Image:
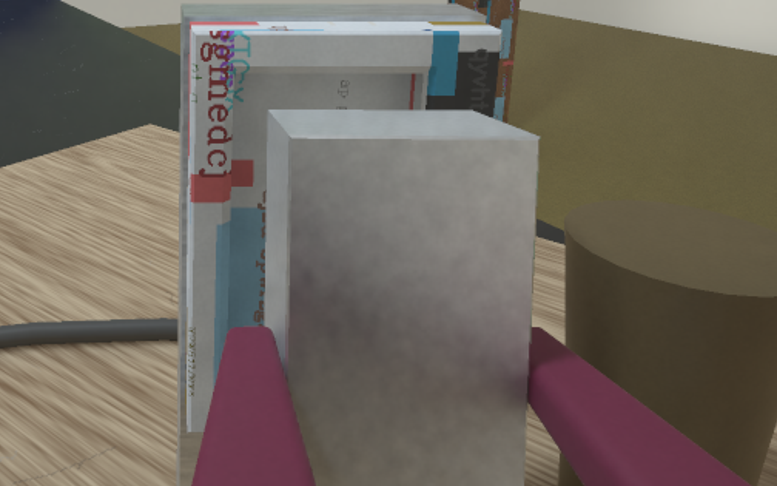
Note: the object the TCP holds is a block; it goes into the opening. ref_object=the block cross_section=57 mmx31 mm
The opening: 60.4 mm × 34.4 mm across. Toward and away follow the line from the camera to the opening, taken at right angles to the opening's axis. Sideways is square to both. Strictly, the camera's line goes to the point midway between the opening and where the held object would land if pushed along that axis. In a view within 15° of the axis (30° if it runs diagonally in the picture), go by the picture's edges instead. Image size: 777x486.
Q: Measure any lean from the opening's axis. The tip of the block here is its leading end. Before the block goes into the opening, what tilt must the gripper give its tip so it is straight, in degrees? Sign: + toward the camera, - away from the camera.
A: +7.7°
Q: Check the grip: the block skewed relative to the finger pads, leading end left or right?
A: right
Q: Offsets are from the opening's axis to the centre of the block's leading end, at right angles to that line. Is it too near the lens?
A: Yes
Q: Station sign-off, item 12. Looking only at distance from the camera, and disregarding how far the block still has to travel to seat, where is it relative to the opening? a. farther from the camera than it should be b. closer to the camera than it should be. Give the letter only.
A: b
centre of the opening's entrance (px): (322, 232)
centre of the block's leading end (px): (364, 291)
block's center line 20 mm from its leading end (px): (400, 346)
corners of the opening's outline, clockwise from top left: (234, 75), (426, 75), (403, 376), (227, 376)
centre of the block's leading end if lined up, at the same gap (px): (357, 303)
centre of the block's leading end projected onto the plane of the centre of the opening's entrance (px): (328, 222)
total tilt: 8.0°
